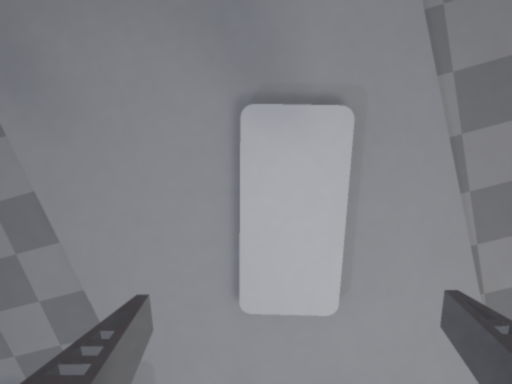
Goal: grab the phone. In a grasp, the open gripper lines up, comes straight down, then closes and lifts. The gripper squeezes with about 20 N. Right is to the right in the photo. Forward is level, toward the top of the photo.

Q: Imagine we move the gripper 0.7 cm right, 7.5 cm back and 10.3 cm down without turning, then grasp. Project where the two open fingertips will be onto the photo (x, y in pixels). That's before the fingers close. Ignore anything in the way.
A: [212, 321] and [367, 319]

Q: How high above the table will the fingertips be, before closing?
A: 0.6 cm

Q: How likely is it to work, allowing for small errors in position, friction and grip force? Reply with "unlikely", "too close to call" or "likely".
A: unlikely
